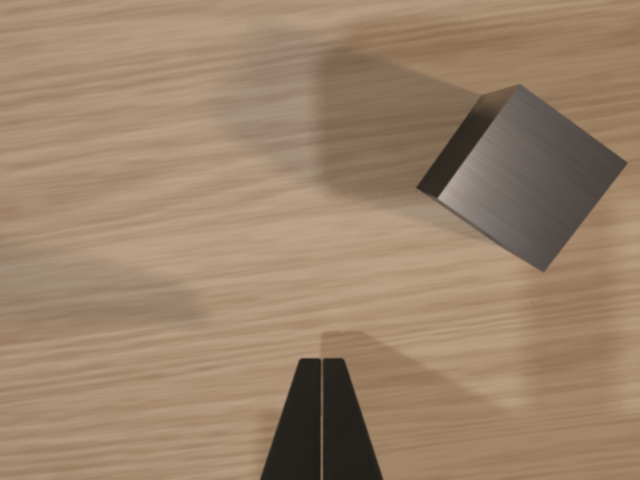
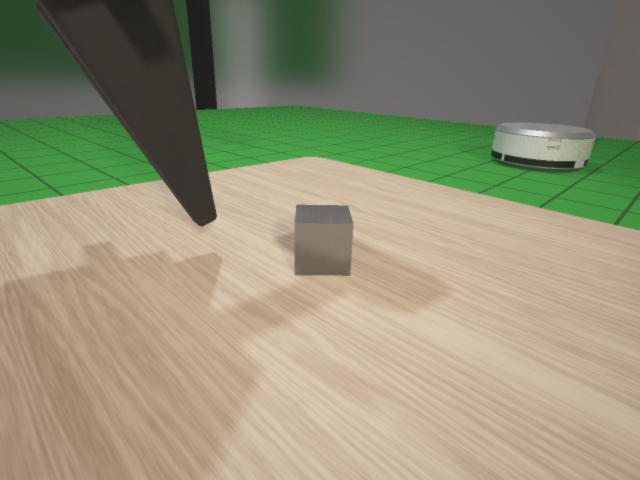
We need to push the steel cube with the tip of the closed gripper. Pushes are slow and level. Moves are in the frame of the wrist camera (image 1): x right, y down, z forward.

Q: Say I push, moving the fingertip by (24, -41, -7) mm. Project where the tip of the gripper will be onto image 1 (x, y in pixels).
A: (452, 157)

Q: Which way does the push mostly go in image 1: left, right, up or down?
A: up

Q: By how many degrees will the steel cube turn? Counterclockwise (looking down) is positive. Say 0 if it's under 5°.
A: -34
